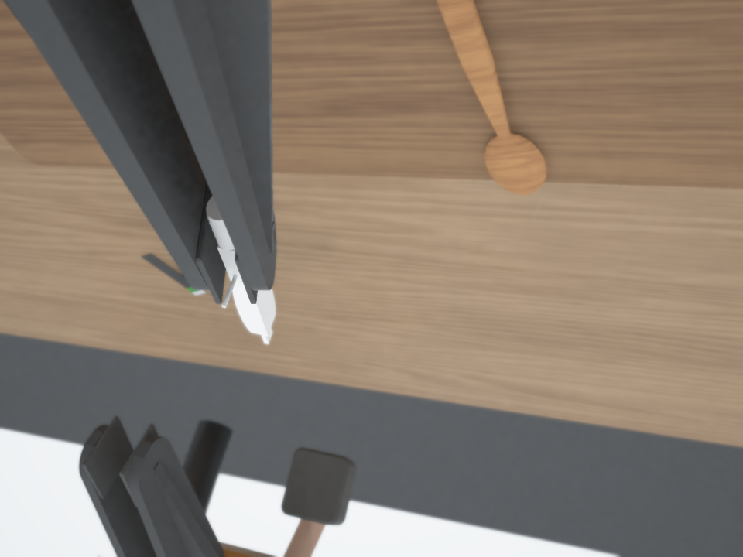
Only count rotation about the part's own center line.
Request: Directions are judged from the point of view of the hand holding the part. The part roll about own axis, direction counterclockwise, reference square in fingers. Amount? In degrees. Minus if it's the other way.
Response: -14
